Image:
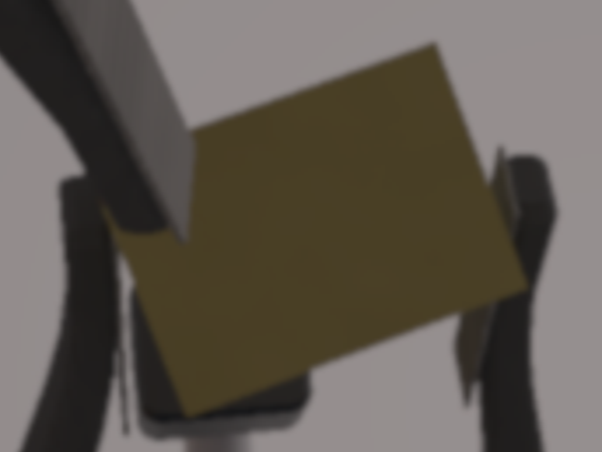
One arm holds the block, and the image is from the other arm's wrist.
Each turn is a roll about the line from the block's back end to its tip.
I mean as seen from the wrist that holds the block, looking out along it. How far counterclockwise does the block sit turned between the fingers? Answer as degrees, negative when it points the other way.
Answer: -17.0
